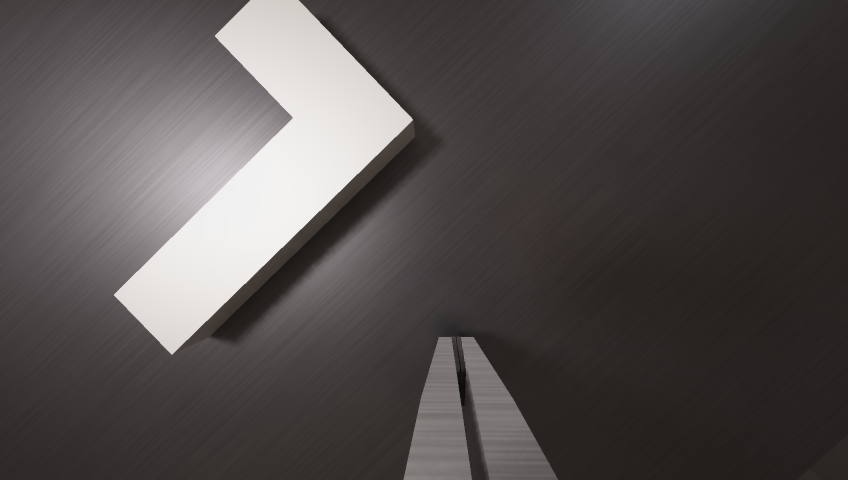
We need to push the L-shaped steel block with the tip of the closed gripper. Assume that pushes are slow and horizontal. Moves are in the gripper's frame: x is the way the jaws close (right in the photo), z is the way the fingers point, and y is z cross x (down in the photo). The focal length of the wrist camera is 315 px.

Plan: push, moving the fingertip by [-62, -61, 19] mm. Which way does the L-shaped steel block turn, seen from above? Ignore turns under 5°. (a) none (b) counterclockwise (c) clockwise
a

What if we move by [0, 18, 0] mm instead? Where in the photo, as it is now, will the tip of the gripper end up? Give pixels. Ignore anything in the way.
[454, 390]

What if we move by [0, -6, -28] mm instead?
[464, 400]

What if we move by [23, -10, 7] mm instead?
[516, 317]
